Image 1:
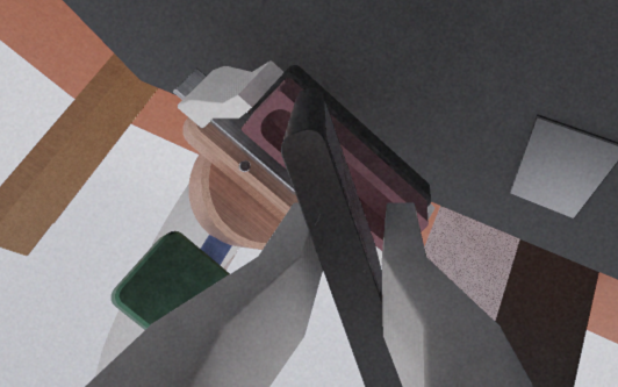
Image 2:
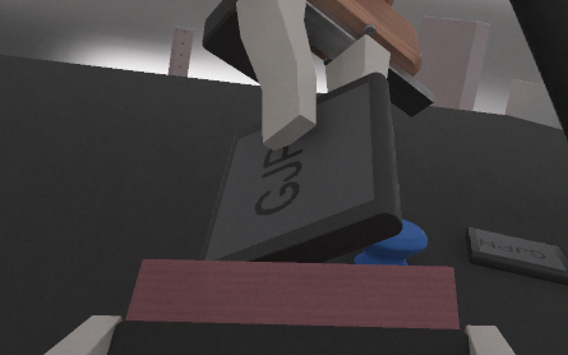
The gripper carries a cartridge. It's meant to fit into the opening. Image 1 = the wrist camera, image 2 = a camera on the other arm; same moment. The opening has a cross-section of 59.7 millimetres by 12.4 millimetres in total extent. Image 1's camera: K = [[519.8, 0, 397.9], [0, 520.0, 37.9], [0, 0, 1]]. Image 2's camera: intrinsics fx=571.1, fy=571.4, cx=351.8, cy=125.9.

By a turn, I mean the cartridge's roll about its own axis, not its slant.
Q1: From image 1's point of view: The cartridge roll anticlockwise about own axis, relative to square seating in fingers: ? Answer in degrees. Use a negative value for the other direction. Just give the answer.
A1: 18.1
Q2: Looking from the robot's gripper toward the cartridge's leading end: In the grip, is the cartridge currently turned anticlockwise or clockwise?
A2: Anticlockwise
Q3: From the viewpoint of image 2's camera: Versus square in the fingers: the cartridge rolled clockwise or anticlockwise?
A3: Clockwise
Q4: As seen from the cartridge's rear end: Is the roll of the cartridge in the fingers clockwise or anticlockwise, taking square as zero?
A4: Anticlockwise
